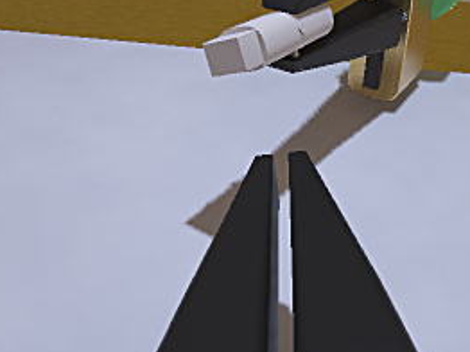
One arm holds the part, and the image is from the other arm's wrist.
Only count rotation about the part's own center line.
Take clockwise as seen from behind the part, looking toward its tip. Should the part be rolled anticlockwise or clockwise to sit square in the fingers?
anticlockwise
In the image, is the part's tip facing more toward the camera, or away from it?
toward
